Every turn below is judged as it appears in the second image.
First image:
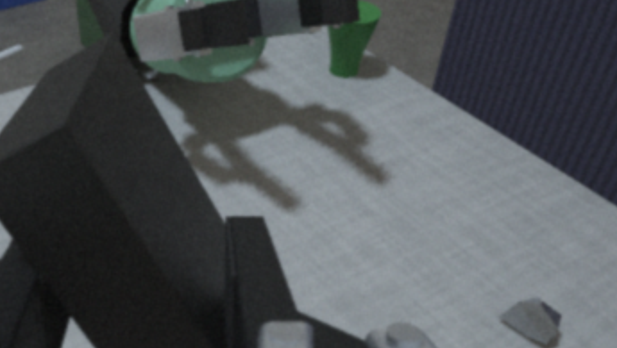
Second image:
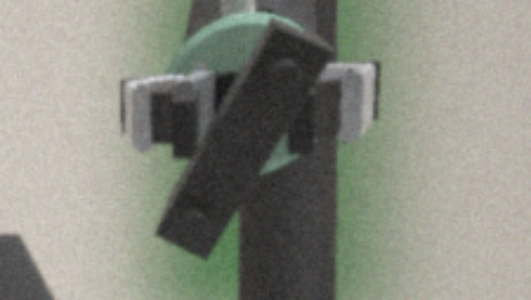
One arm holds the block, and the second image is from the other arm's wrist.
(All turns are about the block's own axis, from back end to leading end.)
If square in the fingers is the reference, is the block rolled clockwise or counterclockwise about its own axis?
Clockwise

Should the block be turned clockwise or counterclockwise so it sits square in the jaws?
Counterclockwise
